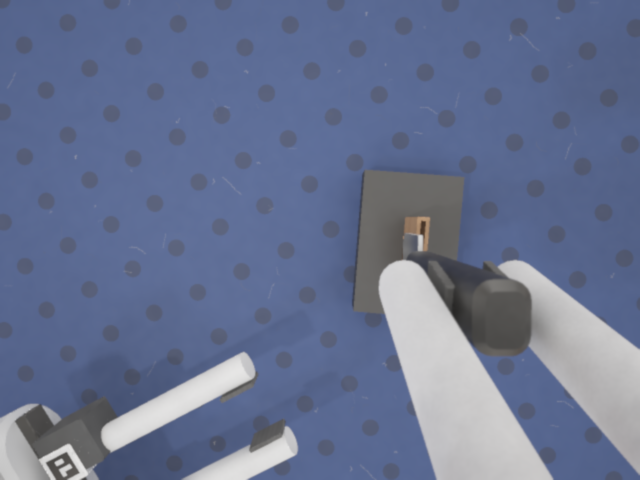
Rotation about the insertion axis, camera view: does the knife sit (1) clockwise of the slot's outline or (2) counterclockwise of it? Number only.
2
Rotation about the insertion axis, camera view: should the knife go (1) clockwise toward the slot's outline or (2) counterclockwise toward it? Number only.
1
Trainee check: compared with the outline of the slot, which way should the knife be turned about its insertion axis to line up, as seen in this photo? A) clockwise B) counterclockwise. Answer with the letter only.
A
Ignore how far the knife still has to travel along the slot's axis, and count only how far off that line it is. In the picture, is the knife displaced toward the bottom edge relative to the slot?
Yes
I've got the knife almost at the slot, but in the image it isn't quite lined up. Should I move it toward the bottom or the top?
top
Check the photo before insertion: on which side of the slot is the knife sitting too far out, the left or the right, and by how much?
The left, 10.3 mm
